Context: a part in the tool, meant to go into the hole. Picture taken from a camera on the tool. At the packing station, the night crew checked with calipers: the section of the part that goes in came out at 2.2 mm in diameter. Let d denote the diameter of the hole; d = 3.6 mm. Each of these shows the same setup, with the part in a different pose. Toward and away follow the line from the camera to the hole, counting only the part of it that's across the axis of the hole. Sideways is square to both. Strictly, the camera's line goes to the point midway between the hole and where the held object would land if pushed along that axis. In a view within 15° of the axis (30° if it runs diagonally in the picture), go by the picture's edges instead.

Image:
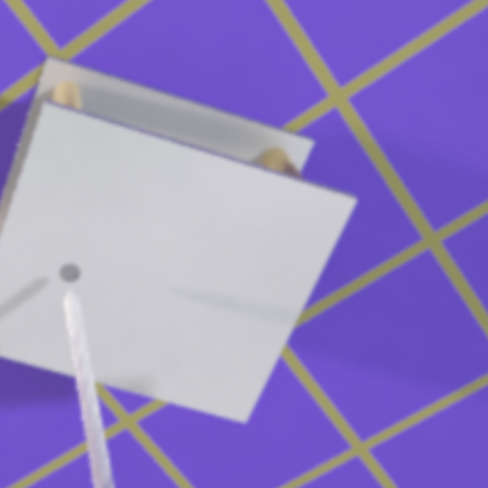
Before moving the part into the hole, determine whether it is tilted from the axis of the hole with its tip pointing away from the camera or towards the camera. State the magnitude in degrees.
0°
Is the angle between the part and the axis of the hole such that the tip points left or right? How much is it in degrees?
Left, 5°
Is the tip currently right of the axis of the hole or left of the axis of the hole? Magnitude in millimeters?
0 mm
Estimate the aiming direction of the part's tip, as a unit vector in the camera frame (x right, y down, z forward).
[-0.07, -0.40, 0.91]

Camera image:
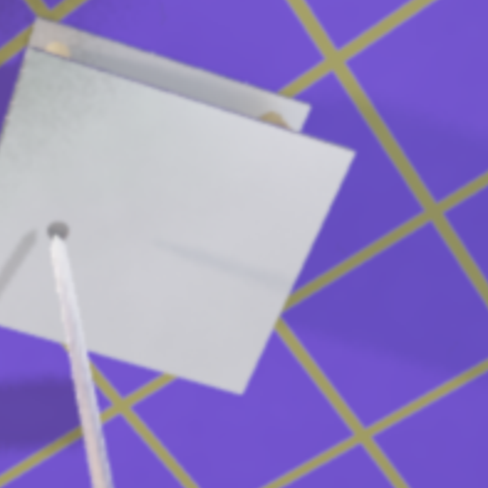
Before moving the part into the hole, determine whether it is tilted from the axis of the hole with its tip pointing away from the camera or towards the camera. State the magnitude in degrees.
Towards, 12°
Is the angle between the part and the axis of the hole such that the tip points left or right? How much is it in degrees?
Left, 7°
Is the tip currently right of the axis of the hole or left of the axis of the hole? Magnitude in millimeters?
0 mm
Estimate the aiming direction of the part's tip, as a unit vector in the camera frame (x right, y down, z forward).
[-0.11, -0.55, 0.83]

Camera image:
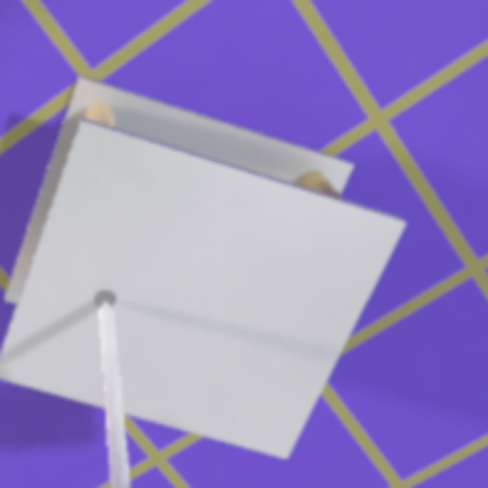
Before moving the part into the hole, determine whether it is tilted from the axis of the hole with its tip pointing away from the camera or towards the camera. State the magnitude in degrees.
0°
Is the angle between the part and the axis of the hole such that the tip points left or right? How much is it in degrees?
0°
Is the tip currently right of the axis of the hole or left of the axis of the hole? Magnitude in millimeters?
0 mm
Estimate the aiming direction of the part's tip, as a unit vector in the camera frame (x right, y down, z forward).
[0.01, -0.36, 0.93]

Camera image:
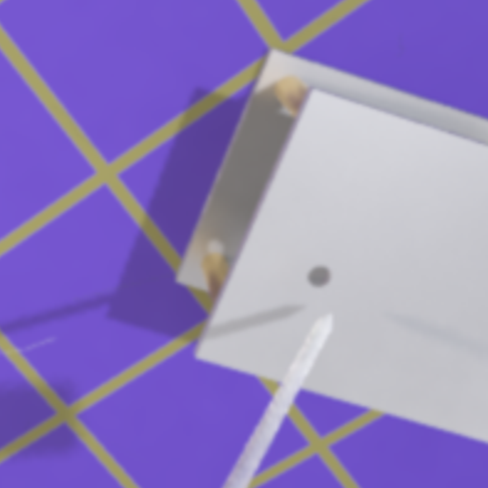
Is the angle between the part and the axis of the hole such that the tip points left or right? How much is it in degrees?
Right, 25°
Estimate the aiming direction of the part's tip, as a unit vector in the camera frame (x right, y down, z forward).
[0.49, -0.34, 0.80]

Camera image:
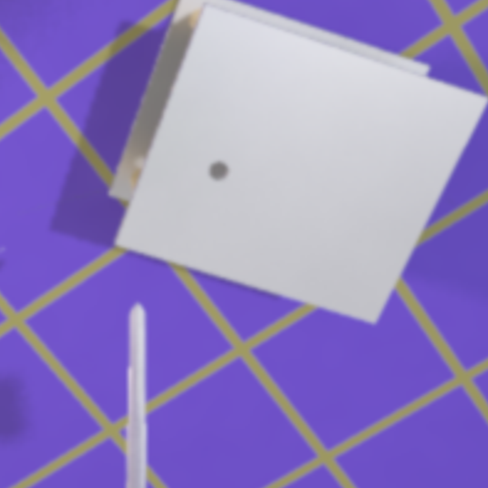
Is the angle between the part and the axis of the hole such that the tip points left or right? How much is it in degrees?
Right, 4°
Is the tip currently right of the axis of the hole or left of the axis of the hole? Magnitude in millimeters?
Left, 20 mm
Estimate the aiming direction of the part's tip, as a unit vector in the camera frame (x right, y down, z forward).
[0.09, -0.36, 0.93]

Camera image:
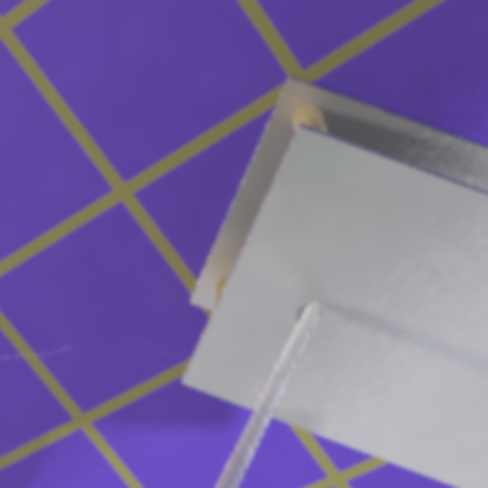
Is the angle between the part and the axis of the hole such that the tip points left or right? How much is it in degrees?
Right, 17°
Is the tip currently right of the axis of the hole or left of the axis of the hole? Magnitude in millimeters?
Right, 2 mm
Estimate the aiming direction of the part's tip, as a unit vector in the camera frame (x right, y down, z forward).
[0.46, -0.37, 0.80]

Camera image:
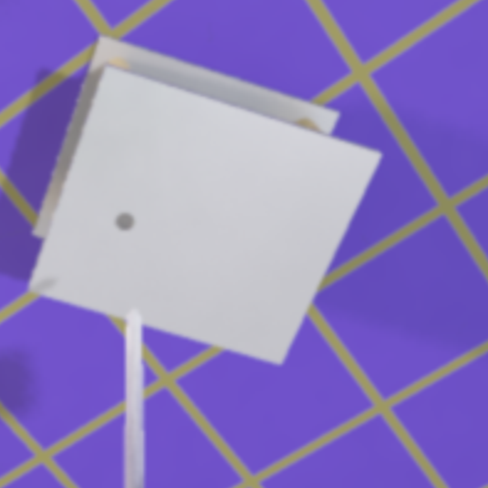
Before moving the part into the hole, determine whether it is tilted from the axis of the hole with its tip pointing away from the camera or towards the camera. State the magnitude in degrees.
Away, 2°
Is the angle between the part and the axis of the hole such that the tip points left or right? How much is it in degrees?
Right, 4°
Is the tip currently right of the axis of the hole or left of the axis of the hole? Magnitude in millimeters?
Left, 1 mm
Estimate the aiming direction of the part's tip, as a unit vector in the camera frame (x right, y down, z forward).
[0.08, -0.34, 0.94]

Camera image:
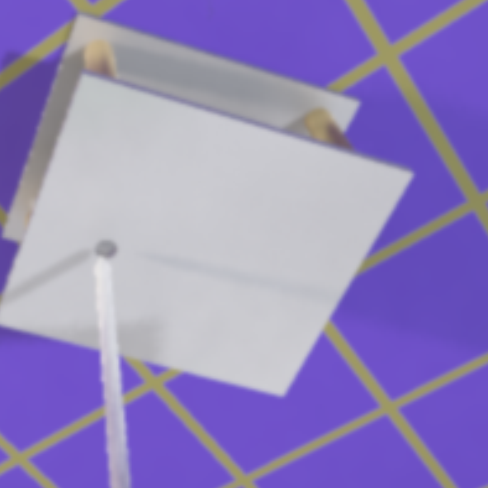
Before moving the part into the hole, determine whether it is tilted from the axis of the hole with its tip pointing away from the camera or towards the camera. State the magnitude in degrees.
0°
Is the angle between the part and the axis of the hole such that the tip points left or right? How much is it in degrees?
0°
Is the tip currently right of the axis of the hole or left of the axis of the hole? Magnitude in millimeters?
Left, 1 mm
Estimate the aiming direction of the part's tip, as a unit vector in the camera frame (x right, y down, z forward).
[0.00, -0.49, 0.87]
